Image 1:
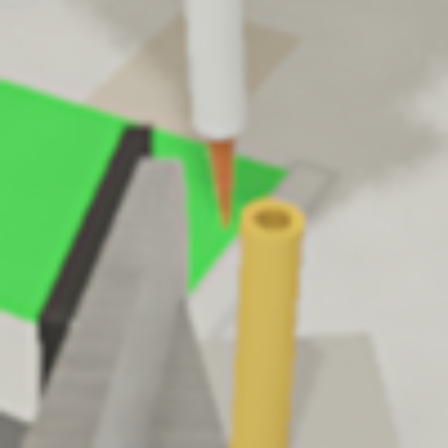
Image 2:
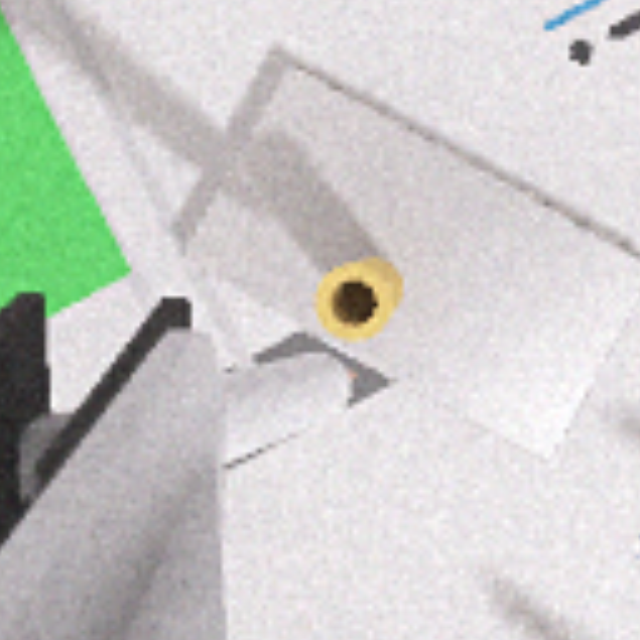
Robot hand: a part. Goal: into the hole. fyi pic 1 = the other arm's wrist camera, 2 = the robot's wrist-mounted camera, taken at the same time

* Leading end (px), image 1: x=226, y=226
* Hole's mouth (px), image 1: x=272, y=219
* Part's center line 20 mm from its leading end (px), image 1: x=219, y=115
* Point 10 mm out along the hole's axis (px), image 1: x=275, y=170
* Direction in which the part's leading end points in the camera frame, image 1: [0.04, 0.95, 0.31]
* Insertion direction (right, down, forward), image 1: [-0.05, 0.89, 0.44]
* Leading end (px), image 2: x=352, y=374
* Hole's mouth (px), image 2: x=353, y=302
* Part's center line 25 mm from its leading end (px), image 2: x=303, y=391
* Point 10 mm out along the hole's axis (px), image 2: x=348, y=306
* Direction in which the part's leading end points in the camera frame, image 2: [0.19, 0.10, 0.98]
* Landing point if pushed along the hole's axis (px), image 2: x=353, y=372
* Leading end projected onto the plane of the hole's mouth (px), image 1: x=225, y=239

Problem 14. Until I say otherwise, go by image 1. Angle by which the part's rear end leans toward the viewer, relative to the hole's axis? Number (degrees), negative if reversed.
-8

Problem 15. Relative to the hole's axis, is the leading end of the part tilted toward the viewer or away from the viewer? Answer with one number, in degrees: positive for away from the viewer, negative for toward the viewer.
-8

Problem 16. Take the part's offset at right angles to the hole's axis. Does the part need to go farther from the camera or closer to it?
Farther from the camera, by 5.9 mm.

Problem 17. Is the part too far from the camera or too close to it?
Too close to the camera, by 5.9 mm.

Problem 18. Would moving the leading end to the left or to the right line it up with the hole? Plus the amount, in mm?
Right, 7.7 mm

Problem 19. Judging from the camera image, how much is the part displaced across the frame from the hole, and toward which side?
7.7 mm toward the left

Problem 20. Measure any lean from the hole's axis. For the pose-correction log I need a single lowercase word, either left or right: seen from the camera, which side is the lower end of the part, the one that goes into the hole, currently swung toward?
right

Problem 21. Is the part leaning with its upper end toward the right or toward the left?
Its upper end is leaning toward the left.
